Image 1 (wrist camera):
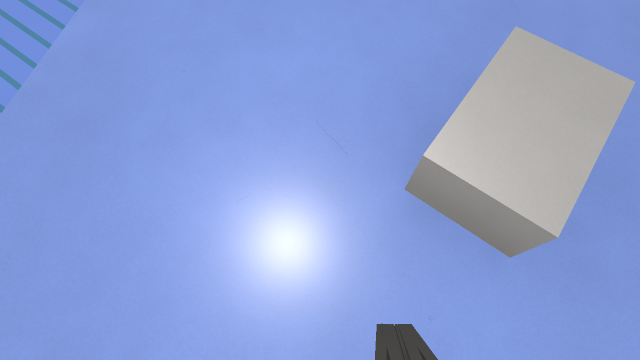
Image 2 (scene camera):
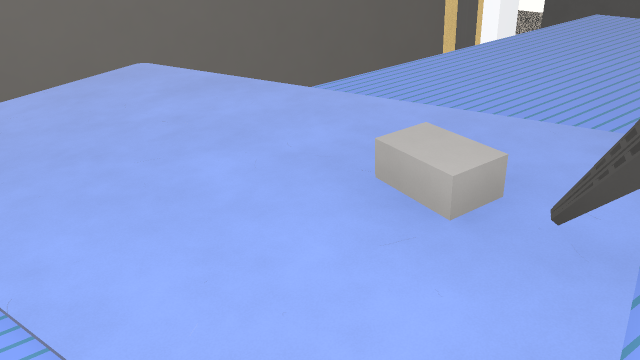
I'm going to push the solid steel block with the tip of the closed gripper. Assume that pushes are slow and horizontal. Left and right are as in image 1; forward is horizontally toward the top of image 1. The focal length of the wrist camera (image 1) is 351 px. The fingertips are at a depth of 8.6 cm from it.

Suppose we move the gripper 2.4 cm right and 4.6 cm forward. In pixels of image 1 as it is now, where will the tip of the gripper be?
(462, 163)

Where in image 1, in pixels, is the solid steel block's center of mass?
(513, 138)

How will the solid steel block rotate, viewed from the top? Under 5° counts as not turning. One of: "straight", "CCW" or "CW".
CW
